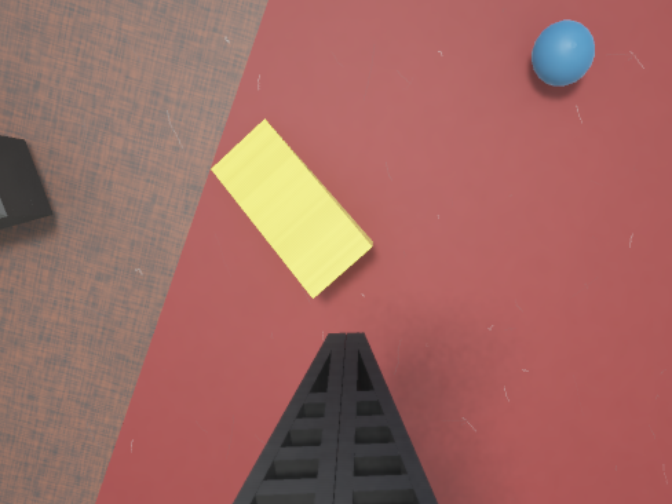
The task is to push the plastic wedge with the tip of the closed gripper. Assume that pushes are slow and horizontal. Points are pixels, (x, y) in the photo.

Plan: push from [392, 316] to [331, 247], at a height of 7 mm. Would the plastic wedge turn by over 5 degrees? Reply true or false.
false
